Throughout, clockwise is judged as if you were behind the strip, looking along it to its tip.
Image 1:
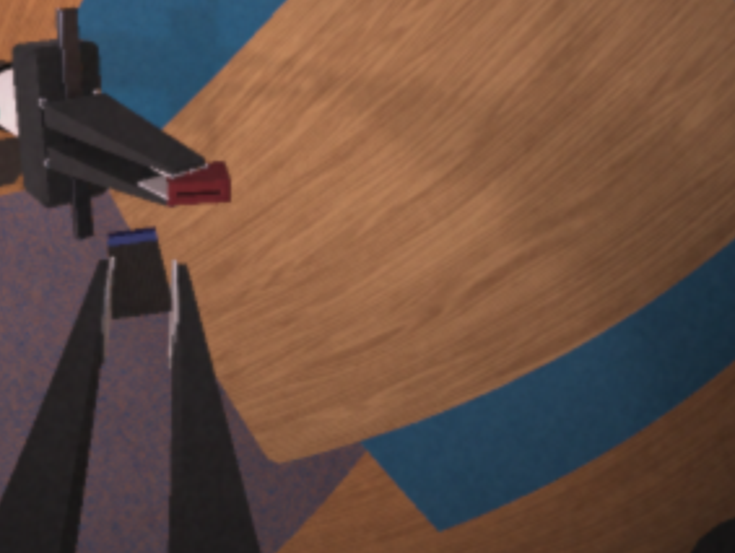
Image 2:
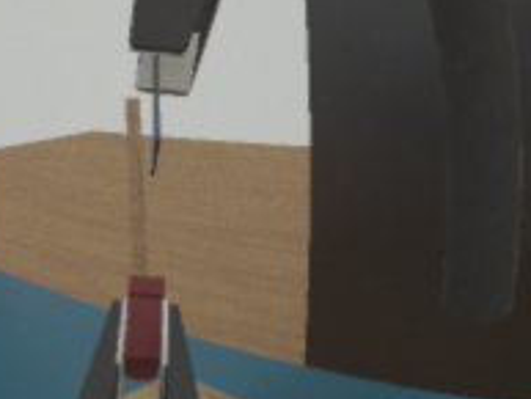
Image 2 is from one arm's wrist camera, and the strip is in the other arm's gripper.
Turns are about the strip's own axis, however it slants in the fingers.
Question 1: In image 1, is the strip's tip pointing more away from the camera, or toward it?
away
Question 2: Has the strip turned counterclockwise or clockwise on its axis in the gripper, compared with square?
counterclockwise
